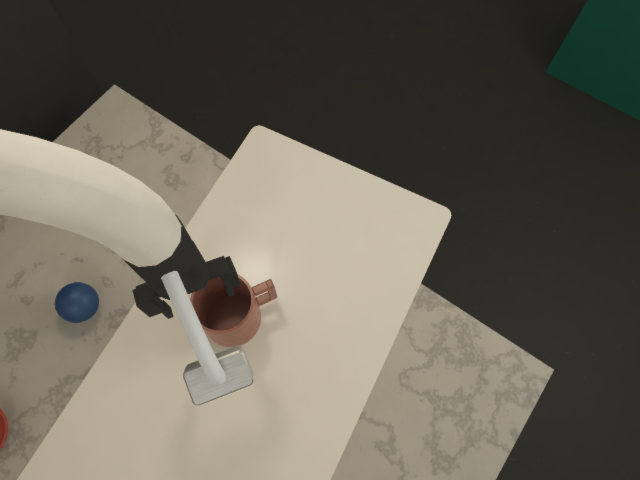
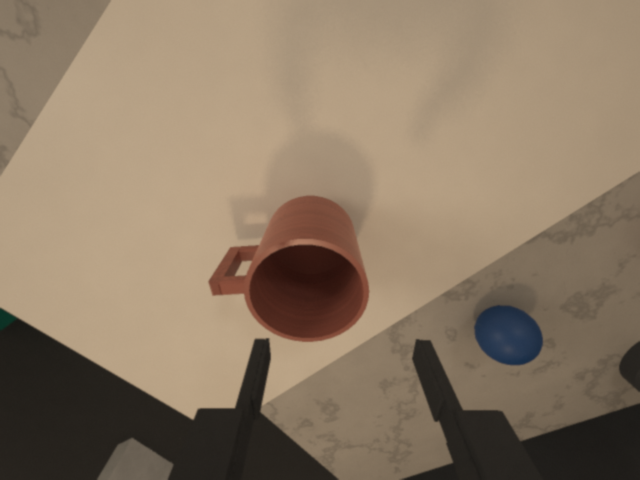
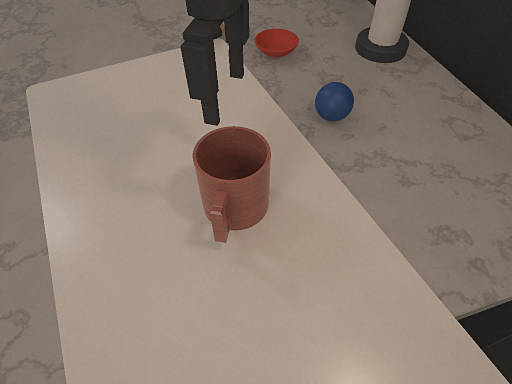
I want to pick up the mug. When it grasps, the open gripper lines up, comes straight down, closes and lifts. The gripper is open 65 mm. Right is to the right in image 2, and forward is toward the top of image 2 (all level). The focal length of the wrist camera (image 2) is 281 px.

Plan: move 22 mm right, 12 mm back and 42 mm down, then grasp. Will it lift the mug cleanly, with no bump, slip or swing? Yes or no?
No

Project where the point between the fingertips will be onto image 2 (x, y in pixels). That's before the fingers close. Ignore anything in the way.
(372, 308)

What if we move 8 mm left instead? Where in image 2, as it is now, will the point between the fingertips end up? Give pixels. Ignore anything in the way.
(324, 348)

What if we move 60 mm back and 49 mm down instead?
(335, 356)

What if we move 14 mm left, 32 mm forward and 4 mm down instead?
(311, 285)

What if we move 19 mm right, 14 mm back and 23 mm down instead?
(371, 334)
